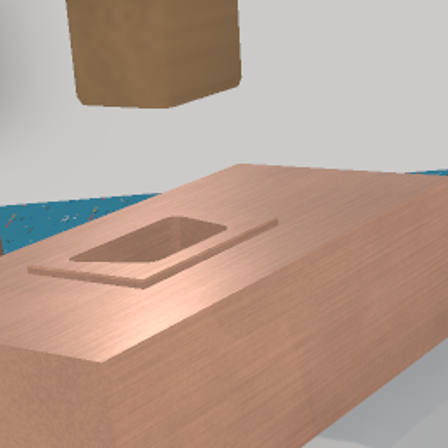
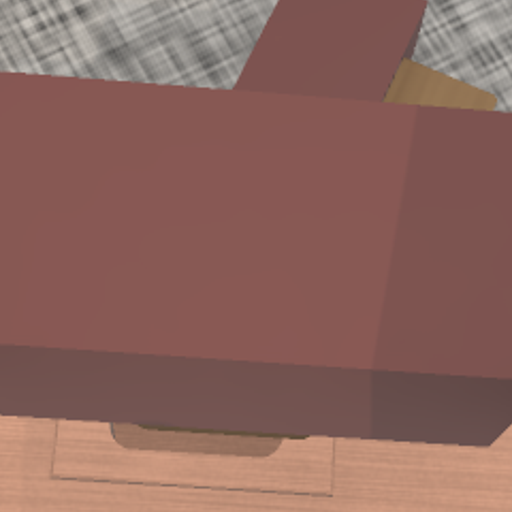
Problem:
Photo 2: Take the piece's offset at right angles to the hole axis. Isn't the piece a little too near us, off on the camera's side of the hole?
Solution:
Yes
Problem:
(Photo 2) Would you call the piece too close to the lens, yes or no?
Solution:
Yes
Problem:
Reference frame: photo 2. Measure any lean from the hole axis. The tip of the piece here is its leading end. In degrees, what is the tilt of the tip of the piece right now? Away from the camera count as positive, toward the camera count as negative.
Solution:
+4°
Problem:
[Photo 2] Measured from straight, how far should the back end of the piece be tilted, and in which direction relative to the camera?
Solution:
4°, away from the camera
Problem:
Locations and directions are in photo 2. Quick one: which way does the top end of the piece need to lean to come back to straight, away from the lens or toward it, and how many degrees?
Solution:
Away from the lens, 4°
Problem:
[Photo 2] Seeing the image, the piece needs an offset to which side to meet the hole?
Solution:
The left
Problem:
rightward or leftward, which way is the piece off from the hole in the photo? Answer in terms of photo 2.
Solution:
rightward
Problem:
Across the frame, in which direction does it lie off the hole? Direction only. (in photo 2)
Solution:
right
